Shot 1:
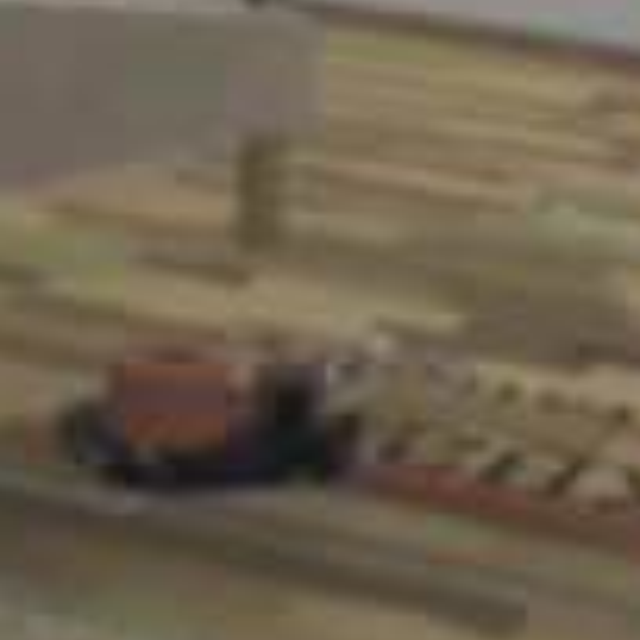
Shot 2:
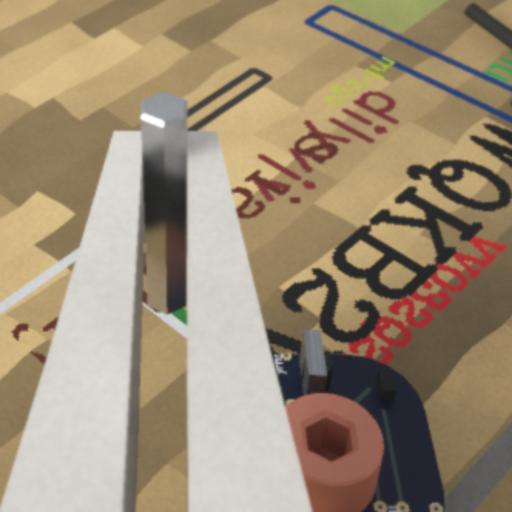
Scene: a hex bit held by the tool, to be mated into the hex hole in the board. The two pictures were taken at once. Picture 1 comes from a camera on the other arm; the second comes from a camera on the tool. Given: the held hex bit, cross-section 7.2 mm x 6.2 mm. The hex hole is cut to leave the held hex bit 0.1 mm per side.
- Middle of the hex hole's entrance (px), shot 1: (170, 355)
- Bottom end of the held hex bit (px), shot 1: (260, 248)
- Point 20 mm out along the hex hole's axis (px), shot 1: (180, 201)
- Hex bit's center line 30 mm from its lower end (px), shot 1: (267, 31)
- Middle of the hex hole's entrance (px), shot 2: (329, 436)
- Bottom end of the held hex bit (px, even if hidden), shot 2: (167, 298)
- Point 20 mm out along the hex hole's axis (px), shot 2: (342, 350)
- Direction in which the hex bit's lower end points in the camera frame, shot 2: [0.07, 0.75, 0.65]
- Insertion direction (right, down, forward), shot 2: [0.06, 0.78, 0.62]
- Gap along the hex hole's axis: 6.9 mm
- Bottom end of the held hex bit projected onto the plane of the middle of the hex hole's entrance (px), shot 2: (167, 326)
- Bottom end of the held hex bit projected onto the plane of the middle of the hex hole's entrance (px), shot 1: (257, 296)
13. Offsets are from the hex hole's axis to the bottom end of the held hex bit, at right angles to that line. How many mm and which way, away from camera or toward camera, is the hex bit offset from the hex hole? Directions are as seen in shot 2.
17.4 mm away from the camera.
